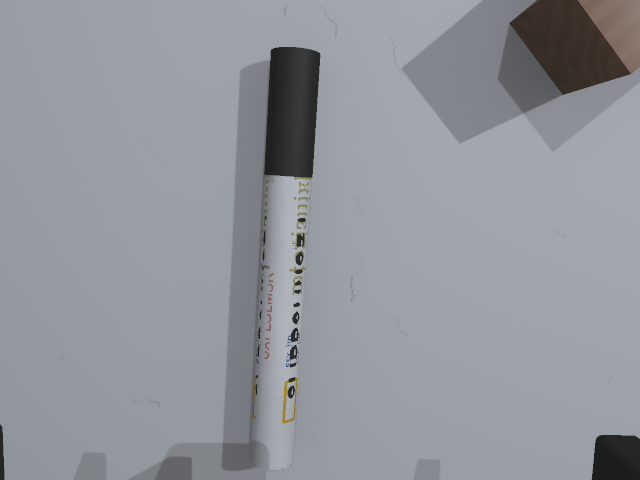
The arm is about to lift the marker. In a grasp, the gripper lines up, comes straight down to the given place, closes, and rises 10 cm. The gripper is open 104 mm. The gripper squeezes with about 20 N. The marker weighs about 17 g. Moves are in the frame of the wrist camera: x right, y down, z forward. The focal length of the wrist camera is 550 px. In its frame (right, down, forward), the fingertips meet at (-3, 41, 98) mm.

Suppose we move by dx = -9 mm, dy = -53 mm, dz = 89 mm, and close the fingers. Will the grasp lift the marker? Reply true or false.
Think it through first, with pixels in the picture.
Open fingertips: (130, 201) and (437, 210)
Their height above the table: 7 mm
Way in: clear.
The fingers overlap it by 9 mm from their tips.
Width at the pads: 15 mm
Once gripped, the pads press on it head-on.
Weight: about 17 g
Center of mass: (283, 263), 19 mm horizontally from the middle of where it's gripped
The pads can hold that.
Answer: true

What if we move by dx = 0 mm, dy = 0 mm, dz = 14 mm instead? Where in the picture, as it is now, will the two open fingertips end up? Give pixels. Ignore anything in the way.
(45, 436) and (556, 447)
